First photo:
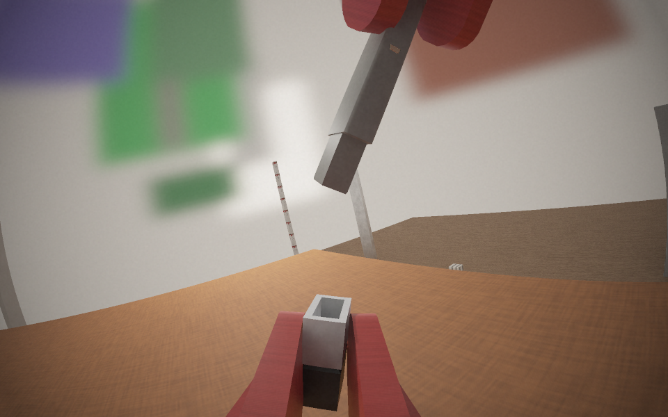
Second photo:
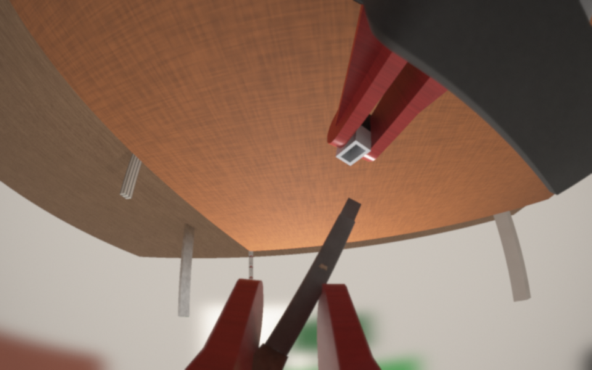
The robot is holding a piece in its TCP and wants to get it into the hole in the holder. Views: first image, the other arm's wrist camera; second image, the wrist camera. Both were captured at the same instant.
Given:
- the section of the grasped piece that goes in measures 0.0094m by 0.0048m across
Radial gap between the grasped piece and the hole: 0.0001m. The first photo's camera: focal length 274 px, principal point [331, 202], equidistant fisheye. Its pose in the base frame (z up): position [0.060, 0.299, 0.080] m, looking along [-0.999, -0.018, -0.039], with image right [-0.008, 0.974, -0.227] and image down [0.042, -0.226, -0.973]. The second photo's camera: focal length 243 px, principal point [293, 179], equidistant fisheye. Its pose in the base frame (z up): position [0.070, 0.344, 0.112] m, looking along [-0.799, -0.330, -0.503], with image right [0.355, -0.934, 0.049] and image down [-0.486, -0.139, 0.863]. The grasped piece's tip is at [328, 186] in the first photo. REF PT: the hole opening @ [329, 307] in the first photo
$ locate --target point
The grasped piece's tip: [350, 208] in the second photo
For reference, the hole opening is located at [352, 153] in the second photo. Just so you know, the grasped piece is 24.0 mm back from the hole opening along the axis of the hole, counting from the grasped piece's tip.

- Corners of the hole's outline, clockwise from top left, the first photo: [321, 297], [344, 299], [338, 318], [312, 315]
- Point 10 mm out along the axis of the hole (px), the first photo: [332, 259]
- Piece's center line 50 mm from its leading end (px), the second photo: [274, 348]
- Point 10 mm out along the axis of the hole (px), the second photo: [351, 173]
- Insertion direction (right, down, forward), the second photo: [0.22, -0.79, 0.58]
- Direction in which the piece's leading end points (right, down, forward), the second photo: [0.47, -0.60, 0.65]
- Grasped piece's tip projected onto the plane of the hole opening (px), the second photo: [355, 156]
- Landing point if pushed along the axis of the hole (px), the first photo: [321, 304]
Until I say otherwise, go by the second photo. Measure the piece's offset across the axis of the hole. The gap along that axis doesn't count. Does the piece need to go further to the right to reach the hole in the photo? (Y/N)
N
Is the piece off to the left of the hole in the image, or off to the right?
It's off to the right.
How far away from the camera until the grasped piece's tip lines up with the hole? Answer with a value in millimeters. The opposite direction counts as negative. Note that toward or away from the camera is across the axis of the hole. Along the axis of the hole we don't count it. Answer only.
-1.6
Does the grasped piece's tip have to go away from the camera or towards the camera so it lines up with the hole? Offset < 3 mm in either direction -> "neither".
neither
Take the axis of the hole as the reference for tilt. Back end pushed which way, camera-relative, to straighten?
Away from the camera.
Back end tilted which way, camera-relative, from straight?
Toward the camera.
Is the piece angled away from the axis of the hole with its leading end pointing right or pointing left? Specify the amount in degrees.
Right, 14°
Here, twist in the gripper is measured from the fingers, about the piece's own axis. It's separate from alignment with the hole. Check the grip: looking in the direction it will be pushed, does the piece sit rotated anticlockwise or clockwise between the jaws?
It sits rotated clockwise between the jaws.
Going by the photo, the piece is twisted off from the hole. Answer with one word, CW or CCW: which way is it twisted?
CCW
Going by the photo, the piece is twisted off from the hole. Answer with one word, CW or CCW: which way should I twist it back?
CW
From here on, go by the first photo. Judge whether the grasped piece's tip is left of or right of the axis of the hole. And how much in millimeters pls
Left, 1.6 mm
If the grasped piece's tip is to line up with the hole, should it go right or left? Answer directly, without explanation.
Right
